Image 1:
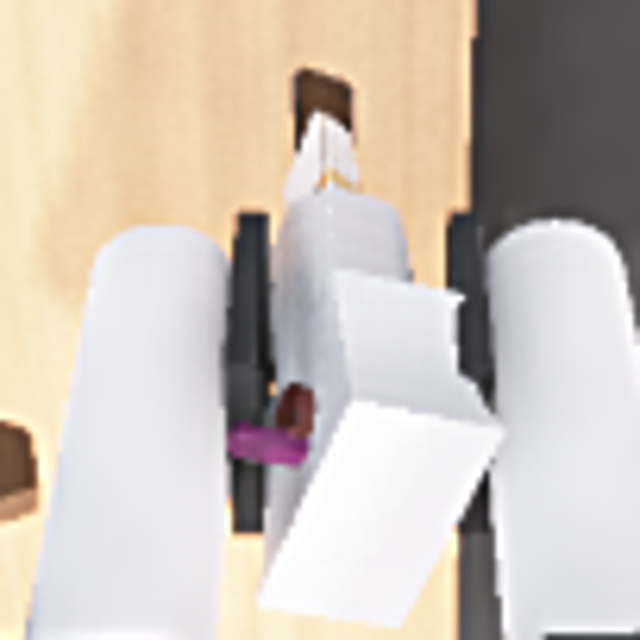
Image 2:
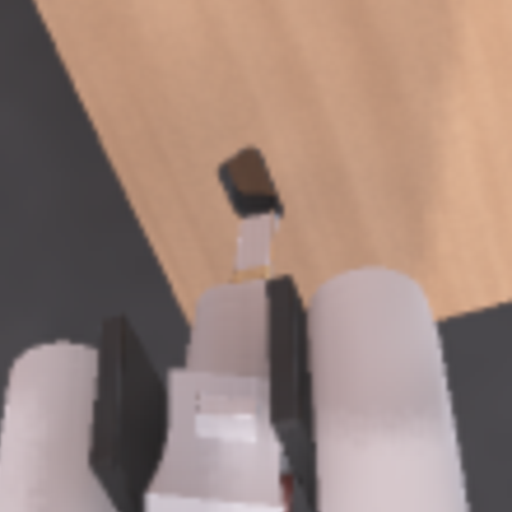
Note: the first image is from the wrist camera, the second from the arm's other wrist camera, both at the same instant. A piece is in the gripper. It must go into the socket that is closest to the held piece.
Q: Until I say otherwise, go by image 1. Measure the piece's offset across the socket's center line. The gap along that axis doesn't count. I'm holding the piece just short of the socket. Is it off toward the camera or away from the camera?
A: It's off toward the camera.

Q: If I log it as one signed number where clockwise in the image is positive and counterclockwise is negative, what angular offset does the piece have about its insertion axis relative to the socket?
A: 20.6°

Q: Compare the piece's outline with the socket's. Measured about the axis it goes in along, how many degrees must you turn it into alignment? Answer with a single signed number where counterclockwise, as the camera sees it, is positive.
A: +20.6 degrees

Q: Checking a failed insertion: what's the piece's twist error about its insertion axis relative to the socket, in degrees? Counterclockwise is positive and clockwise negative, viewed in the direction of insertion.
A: -20.6°

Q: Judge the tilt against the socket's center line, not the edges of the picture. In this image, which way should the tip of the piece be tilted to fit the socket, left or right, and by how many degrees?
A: Right, 6.2 degrees

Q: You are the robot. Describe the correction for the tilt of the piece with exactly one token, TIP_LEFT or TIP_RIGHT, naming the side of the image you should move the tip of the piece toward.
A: TIP_RIGHT
